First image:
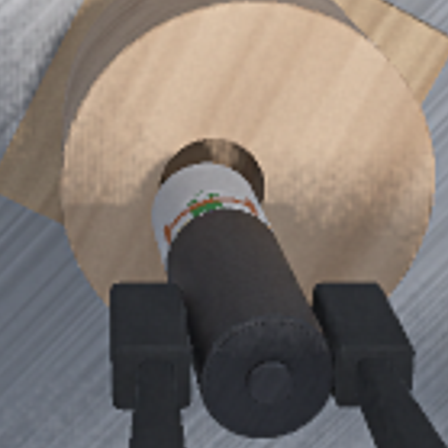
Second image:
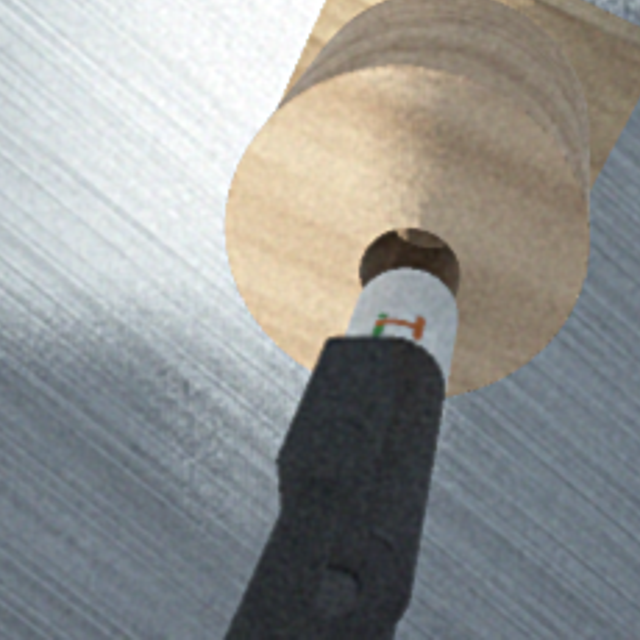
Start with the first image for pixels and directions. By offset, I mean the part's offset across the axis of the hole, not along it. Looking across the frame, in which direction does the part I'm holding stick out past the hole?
To the left.
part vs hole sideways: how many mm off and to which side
1.9 mm, left
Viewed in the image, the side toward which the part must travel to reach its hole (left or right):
Right
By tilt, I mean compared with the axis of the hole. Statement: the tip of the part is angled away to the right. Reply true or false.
false
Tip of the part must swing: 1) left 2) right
2
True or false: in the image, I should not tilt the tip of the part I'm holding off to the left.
True
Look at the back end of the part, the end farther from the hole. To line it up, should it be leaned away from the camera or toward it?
Toward it
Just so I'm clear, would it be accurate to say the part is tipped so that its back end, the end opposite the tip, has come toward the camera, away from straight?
No
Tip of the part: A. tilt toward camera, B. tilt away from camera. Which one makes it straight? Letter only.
B
